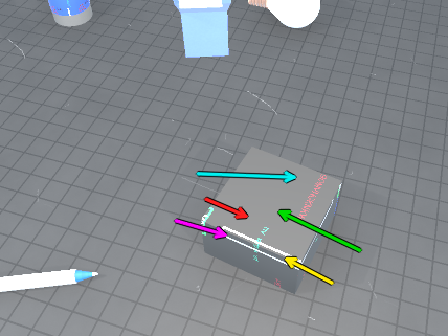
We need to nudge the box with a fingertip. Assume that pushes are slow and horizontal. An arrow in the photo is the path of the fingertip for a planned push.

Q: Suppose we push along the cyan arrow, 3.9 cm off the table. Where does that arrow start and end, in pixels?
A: From (198, 173) to (294, 177)

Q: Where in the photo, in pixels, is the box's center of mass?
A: (272, 217)

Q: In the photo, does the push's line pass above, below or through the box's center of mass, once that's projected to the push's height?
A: Above it

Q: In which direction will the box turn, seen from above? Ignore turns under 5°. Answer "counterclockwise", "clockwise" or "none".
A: clockwise
